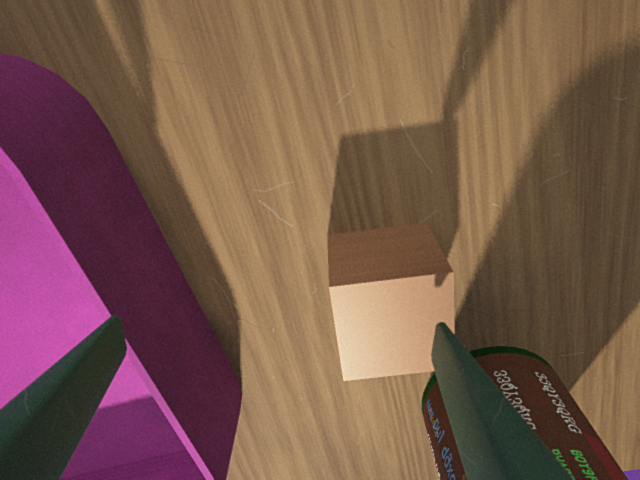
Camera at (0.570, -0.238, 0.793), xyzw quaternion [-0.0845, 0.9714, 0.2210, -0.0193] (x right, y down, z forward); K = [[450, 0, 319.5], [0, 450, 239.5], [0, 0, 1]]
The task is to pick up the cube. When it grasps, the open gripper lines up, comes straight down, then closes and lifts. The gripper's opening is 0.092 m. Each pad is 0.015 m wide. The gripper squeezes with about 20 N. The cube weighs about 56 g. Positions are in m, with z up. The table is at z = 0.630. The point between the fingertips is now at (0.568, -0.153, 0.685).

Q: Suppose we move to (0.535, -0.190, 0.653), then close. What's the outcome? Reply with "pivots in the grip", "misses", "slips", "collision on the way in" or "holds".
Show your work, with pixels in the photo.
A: Open fingertips: (261, 198) and (537, 205)
Their height above the table: 0.023 m
Way in: clear.
Between the pads: nothing. They close 0.009 m to the side of it.
Answer: misses

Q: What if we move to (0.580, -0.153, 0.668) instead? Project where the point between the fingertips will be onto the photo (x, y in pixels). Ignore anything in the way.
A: (247, 300)

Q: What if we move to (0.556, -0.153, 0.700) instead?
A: (319, 378)

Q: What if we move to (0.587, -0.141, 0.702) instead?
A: (199, 401)

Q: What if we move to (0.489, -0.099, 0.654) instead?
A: (453, 419)
